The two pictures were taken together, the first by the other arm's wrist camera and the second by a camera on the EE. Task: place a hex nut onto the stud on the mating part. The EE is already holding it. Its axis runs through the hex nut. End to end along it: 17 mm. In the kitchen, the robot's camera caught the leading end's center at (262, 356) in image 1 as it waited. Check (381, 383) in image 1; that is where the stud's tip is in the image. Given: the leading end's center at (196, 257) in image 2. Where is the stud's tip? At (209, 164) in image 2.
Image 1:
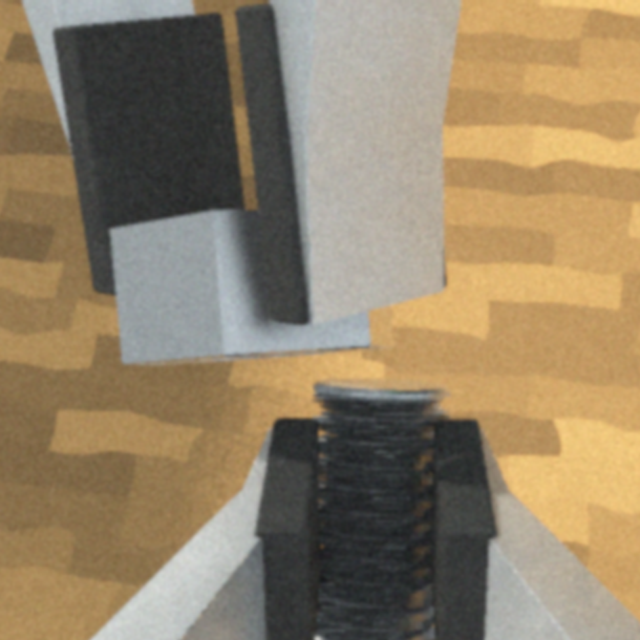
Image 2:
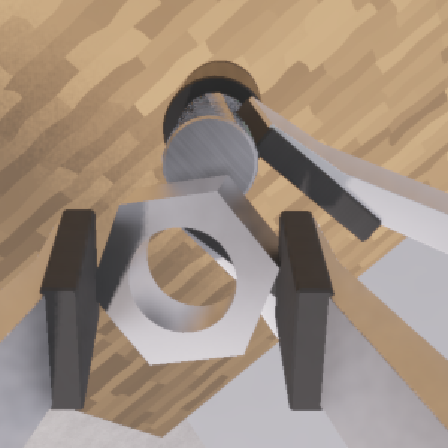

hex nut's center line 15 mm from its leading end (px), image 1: (253, 240)
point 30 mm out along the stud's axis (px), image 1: (390, 159)
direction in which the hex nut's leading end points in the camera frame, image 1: [0.07, 0.99, 0.14]
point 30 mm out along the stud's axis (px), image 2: (205, 188)
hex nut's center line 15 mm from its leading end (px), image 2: (184, 277)
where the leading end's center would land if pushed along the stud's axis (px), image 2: (197, 253)
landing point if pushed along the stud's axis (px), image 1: (262, 385)
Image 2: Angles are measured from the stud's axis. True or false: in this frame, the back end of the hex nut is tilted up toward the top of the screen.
False
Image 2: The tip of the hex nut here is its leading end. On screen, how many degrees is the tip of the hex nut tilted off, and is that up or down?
1.9°, up
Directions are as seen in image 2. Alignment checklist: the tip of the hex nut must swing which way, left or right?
left
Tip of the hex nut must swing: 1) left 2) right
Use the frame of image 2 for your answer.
1
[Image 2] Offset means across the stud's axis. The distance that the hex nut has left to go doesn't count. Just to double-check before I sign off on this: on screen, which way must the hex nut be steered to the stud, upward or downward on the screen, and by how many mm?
Upward, 19 mm
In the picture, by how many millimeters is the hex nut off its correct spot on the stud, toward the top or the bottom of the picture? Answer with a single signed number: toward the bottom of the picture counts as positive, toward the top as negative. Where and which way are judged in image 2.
+19 mm
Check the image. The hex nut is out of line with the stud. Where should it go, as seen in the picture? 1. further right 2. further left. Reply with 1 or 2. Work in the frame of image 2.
1
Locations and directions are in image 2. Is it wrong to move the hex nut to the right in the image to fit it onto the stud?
No
